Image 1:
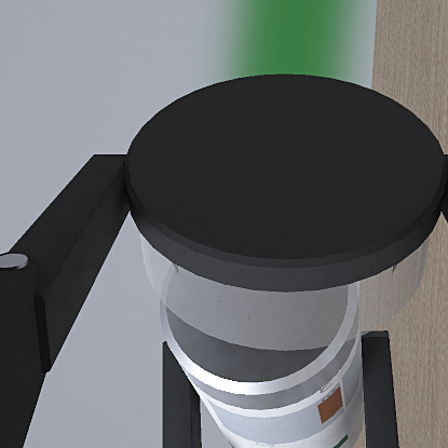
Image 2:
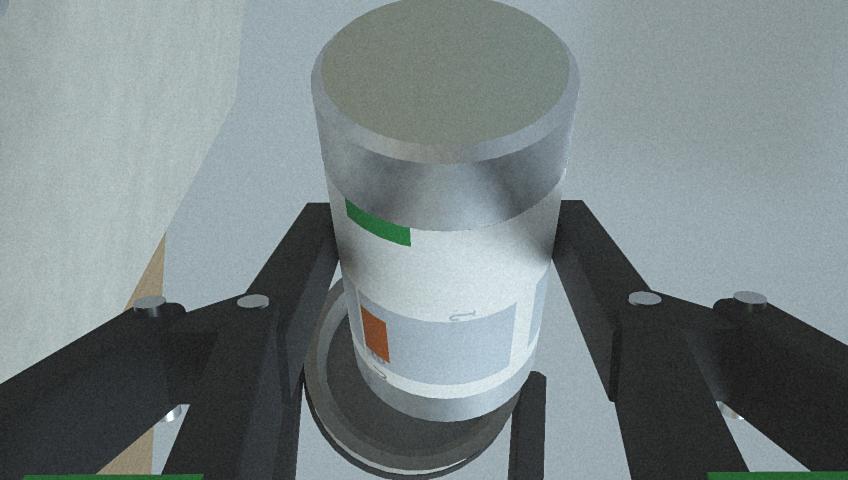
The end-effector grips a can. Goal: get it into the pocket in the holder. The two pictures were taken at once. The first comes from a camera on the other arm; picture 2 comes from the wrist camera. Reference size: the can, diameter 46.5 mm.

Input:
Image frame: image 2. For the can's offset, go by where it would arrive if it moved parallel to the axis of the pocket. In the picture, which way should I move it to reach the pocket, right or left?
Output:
left
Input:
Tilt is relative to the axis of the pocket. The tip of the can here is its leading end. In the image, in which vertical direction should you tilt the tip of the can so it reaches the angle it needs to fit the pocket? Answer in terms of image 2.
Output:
Up
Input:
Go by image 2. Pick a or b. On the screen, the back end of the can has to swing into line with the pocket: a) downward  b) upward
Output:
a
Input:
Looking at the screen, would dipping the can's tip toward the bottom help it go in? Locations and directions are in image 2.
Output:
No
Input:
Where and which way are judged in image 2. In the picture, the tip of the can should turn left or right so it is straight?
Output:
left
